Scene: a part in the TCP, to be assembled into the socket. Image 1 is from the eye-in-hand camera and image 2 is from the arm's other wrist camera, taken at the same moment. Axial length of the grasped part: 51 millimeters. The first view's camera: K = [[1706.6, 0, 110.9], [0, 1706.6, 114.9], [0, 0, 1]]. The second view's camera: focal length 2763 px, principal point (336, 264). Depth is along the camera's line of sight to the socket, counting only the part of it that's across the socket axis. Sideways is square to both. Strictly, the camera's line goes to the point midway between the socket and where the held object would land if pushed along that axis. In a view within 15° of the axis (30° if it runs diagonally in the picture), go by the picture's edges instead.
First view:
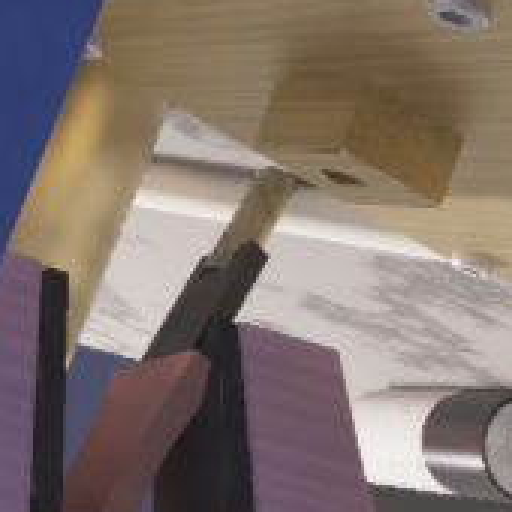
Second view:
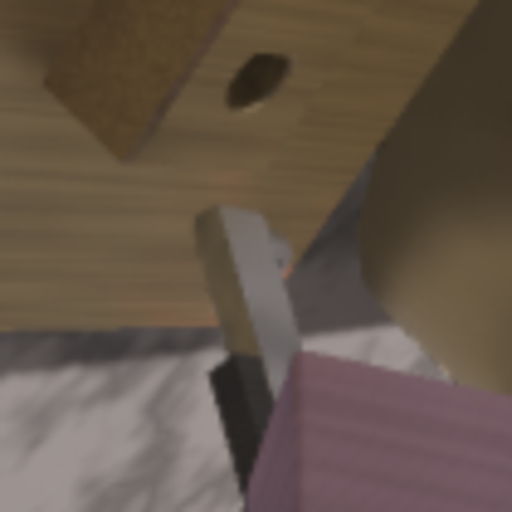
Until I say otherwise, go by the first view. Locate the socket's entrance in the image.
(343, 180)
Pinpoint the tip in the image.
(278, 181)
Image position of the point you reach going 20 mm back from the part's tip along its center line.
(178, 353)
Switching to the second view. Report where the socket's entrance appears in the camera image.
(260, 78)
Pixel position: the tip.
(226, 219)
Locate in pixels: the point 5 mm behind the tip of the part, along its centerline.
(250, 301)
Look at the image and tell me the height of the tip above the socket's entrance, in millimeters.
3
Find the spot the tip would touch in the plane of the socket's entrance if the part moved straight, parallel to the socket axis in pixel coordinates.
(188, 181)
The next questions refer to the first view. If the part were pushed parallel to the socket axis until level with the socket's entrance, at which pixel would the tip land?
(290, 148)
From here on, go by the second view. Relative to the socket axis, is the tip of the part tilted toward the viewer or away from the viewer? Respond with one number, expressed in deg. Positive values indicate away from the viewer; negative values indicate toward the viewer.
6.4
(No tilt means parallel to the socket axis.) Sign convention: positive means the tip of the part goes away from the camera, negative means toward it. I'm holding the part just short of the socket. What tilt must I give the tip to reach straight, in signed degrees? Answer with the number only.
-6.4
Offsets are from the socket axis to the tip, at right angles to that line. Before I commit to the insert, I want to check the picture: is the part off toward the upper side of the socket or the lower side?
It's off toward the lower side in the picture.
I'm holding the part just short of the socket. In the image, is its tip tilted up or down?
Up
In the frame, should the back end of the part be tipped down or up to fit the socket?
up
